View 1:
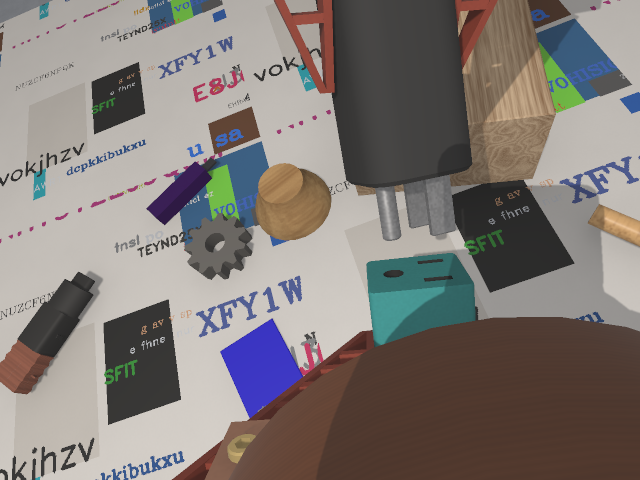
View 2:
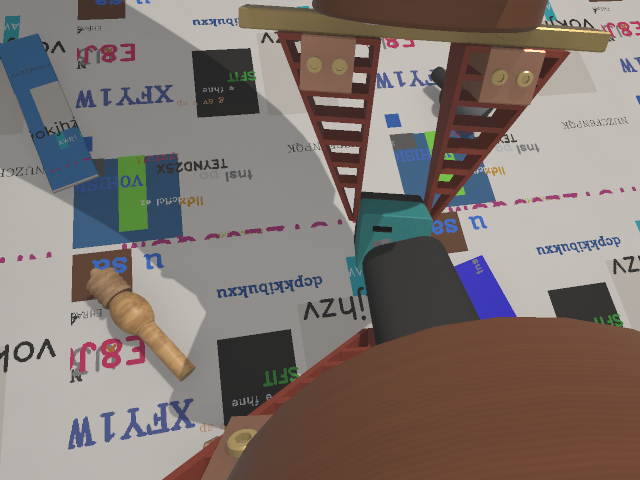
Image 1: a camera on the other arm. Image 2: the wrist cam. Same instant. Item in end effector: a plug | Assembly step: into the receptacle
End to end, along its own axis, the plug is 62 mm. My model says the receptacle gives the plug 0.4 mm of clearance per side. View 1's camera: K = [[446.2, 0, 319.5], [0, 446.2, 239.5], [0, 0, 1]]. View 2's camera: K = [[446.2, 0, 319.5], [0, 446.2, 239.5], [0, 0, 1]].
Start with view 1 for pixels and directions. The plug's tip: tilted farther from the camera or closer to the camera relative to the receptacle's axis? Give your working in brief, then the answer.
Tip at x=413, y=233
50 mm back along its center line: x=384, y=30
If it were straight, that would be at x=396, y=24
The difference has a component of 2.1 px farther from the camera
At about 0.57 px/mm, that's 2.1 / 0.57 = 3.7 mm
Its tail end leans asin(3.7 / 50) = 4° that way, so its tip points closer to the camera
=> closer
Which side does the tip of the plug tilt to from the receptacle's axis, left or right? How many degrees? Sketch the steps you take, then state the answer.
Tip at x=413, y=233
50 mm back along its center line: x=384, y=30
If it were straight, that would be at x=396, y=24
The difference has a component of 12.5 px left
At about 4.42 px/mm, that's 12.5 / 4.42 = 2.8 mm
Its tail end leans asin(2.8 / 50) = 3° that way, so its tip points right
=> 3° right
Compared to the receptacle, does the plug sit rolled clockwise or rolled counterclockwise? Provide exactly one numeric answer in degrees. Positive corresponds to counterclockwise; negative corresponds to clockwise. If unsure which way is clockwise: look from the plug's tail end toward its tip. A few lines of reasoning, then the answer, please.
Across its tip, its midline runs from x=384, y=240 to x=442, y=227
Matched to the receptacle, that would run from x=382, y=238 to x=445, y=228
So it's rolled about 18° counterclockwise
=> 18
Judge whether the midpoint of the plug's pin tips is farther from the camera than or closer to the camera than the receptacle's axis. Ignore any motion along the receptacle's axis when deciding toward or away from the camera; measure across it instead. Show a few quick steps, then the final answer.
View 1: tip at x=413, y=233, receptacle at x=415, y=271
View 2: tip at x=398, y=253, receptacle at x=393, y=245
Let g be the gap along the axis, d the offset away from view 1's camera, and s the offset to the right in view 1
s ≈ 0.4 mm
In view 1 it looks 9.7 mm out along the axis: 0.92 g + 0.38 d = 9.7
In view 2 it looks 3.0 mm out along the axis: 0.46 g + 0.79 d - 0.4 s = 3.0
Solving: g = 11.7 mm, d = -2.8 mm
=> closer
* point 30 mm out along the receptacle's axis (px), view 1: x=406, y=162
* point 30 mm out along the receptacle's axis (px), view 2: x=405, y=287
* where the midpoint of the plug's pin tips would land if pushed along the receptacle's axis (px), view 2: x=394, y=238
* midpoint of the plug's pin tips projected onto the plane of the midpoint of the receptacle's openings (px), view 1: x=416, y=275
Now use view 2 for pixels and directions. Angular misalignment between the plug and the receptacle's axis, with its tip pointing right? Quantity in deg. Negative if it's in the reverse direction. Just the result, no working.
-1
